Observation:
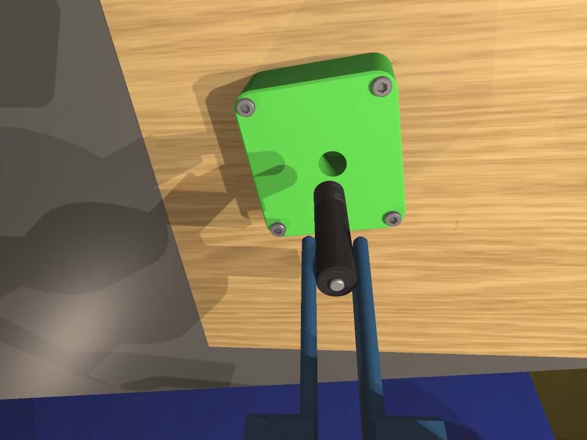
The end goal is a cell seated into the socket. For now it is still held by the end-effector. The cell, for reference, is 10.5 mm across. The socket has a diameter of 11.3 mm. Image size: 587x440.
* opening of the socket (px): (332, 164)
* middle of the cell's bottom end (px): (328, 193)
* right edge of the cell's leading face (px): (343, 194)
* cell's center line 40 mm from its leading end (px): (335, 272)
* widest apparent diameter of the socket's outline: 28 px
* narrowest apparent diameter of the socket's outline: 25 px
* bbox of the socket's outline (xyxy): [318, 151, 346, 176]
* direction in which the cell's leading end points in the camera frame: [0.01, -0.57, 0.82]
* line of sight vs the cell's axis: 32°
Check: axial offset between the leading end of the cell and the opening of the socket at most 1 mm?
no
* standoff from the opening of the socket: 27.0 mm
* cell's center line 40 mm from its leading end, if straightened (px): (321, 271)
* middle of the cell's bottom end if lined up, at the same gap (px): (329, 199)
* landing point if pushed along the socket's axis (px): (332, 158)
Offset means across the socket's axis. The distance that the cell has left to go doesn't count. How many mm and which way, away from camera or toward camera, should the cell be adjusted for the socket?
2.6 mm away from the camera.
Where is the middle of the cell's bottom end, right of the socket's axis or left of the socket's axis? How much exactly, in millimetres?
left, 0.3 mm
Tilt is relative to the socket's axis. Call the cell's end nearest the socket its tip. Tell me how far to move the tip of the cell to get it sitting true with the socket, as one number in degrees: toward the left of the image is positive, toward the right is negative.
-5°
